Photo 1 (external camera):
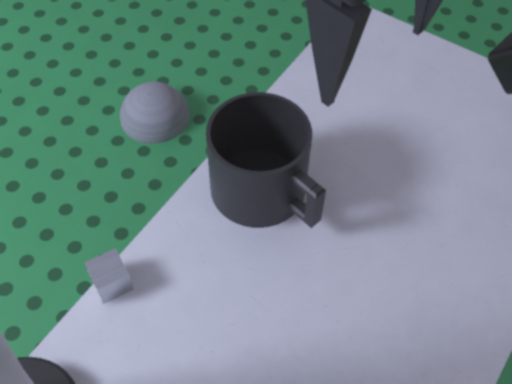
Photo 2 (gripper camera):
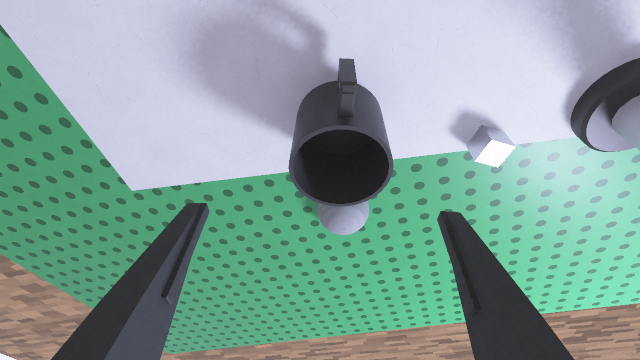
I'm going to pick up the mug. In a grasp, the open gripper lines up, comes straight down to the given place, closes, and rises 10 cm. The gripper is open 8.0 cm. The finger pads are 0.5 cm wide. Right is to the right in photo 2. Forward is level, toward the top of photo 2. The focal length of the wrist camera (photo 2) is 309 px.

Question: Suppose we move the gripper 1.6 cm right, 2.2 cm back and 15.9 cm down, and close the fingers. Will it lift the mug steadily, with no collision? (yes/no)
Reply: yes

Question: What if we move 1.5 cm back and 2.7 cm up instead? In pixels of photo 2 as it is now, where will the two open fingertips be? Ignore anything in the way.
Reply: (193, 301) and (448, 310)

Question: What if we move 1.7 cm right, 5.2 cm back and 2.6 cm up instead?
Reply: (263, 345) and (466, 353)

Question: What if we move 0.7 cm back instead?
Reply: (212, 219) and (433, 227)

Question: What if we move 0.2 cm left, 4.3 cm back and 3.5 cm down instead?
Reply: (244, 215) and (396, 220)

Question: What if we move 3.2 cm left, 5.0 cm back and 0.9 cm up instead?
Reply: (156, 300) and (339, 307)

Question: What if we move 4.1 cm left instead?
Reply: (92, 204) and (318, 212)

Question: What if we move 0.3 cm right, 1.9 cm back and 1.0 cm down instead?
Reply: (235, 221) and (428, 227)

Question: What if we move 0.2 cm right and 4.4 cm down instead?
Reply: (241, 137) and (417, 143)
